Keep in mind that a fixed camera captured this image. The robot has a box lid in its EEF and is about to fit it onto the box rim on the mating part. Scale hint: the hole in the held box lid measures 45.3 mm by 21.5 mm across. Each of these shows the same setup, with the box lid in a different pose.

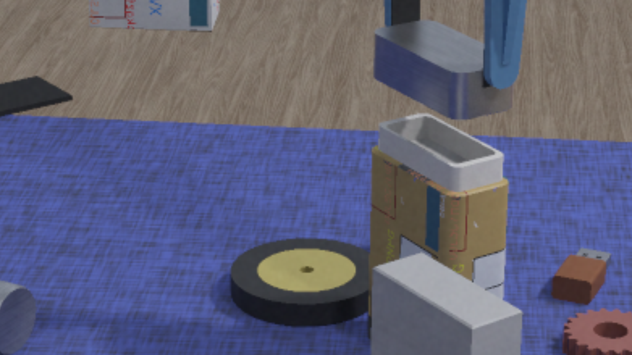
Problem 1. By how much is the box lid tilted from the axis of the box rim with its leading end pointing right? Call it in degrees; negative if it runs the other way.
0

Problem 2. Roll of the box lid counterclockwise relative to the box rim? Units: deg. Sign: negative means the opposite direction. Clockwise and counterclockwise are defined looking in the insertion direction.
0

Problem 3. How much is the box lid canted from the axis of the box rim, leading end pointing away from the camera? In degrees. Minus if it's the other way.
0

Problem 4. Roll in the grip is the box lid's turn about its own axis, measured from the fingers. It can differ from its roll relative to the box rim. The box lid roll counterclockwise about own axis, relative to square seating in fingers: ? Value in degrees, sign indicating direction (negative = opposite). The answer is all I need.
0
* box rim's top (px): (440, 139)
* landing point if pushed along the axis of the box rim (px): (440, 139)
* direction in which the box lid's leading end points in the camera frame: [-0.06, 0.92, 0.39]

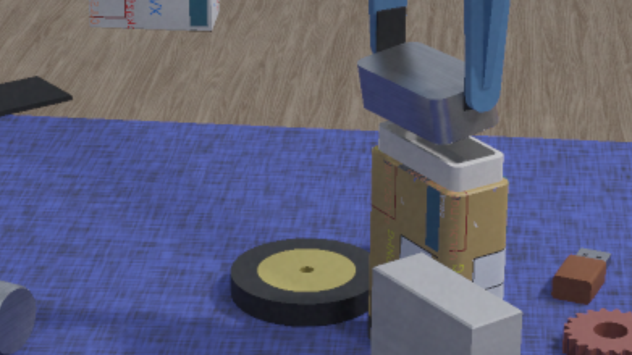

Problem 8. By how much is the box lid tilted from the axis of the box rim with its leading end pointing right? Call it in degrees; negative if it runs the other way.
+9

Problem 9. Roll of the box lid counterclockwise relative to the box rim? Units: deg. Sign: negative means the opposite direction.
-1

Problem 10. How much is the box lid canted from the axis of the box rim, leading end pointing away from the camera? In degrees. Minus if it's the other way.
+3

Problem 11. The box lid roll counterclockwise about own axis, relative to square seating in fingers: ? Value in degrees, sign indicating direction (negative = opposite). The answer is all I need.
0
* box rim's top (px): (440, 139)
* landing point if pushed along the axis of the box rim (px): (429, 137)
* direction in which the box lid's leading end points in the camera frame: [0.09, 0.89, 0.44]

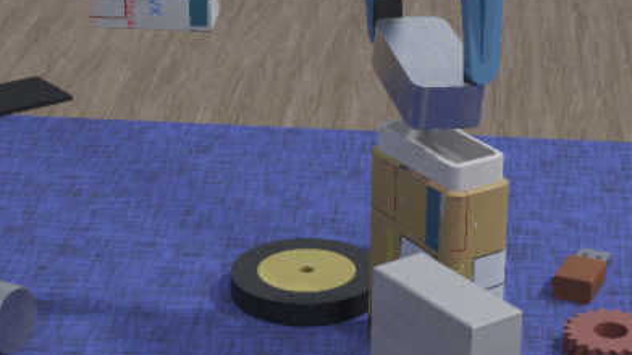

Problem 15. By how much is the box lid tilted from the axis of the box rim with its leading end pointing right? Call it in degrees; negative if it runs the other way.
-5

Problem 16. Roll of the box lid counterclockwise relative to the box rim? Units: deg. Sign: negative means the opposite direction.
-18

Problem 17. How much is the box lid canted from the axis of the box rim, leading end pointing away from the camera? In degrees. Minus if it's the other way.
+7

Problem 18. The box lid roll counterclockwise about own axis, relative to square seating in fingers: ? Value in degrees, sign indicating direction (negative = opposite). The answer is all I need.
-18
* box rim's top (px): (440, 139)
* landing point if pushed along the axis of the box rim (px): (423, 130)
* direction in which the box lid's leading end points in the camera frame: [-0.15, 0.86, 0.49]

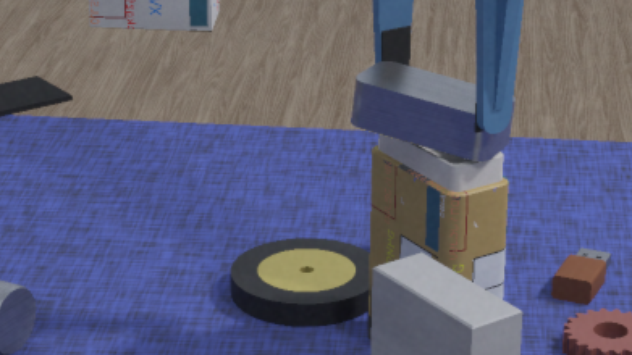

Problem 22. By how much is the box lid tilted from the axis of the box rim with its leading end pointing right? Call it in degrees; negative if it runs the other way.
-6

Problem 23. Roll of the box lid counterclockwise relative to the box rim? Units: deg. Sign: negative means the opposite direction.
+30

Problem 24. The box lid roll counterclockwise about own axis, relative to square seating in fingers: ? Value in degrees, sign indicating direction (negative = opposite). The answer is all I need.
+31
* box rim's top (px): (440, 139)
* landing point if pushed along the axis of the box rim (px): (429, 141)
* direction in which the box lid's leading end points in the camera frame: [-0.16, 0.91, 0.38]
